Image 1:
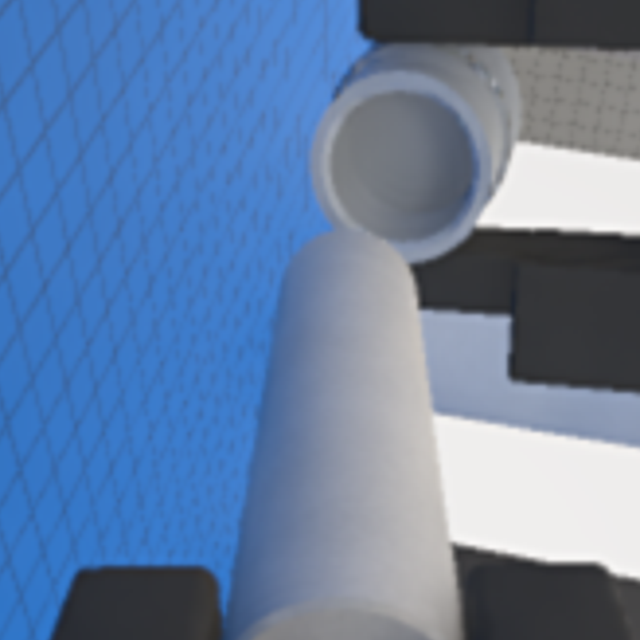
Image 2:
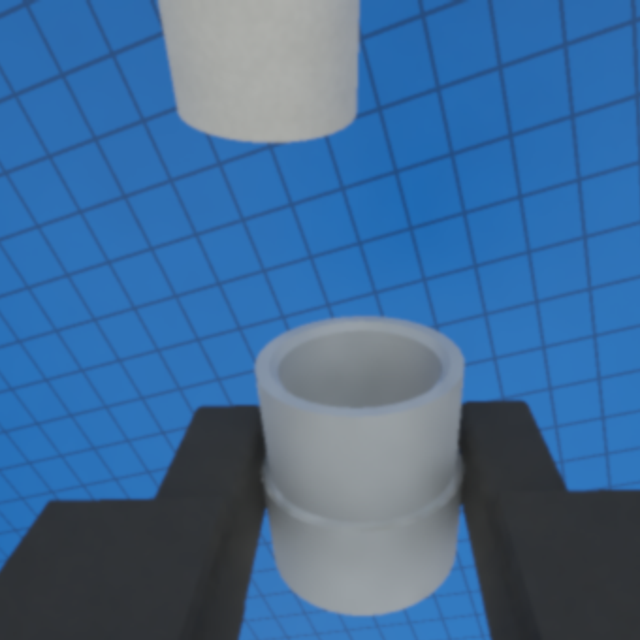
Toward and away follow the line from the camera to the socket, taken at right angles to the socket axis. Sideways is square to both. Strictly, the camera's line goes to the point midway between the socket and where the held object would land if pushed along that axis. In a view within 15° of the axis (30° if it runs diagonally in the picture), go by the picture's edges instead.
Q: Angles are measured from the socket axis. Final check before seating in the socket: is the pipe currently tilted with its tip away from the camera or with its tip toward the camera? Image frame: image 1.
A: It is tilted with its tip 8.7° away from the camera.
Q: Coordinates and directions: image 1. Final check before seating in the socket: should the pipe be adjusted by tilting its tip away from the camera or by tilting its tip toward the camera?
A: It should be adjusted by tilting its tip 8.7° toward the camera.
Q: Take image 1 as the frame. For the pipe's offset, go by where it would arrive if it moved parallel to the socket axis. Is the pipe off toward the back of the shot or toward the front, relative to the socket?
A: Toward the back
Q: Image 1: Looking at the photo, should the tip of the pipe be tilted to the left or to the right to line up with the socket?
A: To the right.
